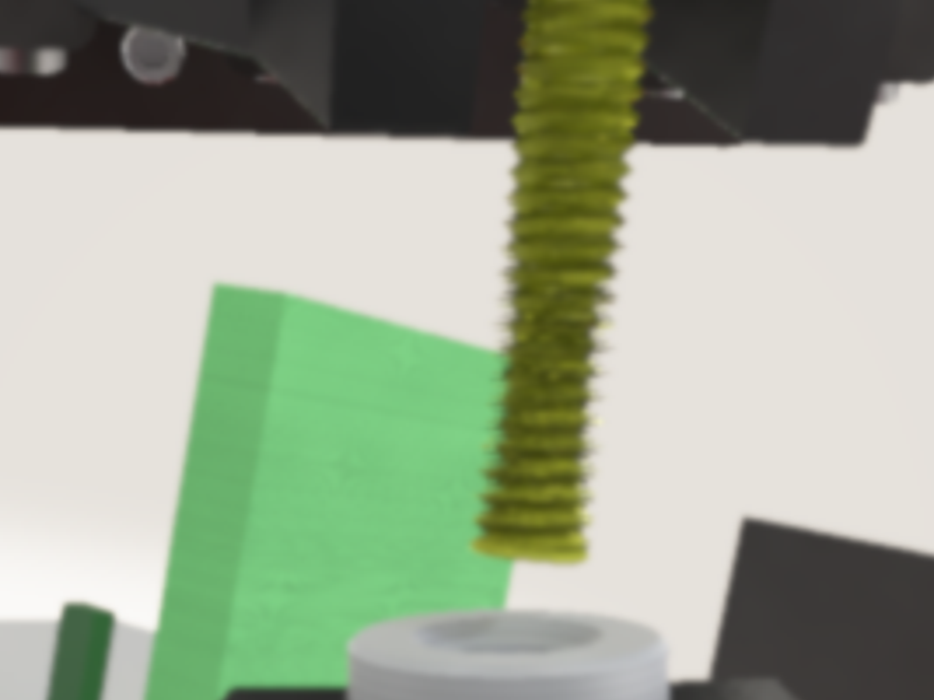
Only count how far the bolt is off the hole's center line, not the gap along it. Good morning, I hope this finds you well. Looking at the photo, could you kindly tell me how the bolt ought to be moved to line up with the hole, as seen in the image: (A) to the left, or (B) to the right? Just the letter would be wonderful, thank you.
A
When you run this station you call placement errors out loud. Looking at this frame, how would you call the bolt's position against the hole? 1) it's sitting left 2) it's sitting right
2
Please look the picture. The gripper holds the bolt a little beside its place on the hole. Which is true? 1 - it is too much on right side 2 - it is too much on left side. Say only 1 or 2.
1
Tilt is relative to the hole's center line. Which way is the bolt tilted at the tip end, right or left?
Left
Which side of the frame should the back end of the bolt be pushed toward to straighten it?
Left
